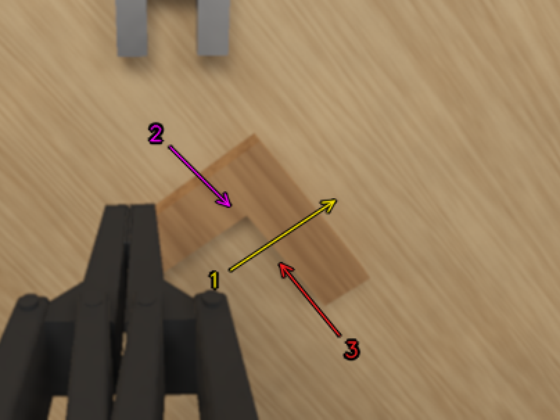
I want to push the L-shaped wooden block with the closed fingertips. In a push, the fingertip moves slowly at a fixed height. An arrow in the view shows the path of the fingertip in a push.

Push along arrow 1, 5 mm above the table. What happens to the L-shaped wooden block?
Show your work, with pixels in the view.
The push goes from (230, 270) to (334, 201).
In the view, it goes mostly right.
The center of mass is at (246, 223).
The push's line passes below the center of mass.
Pushing right, below the center of mass, turns it counterclockwise.
Answer: It slides, and turns counterclockwise by about 35° (seen from above).
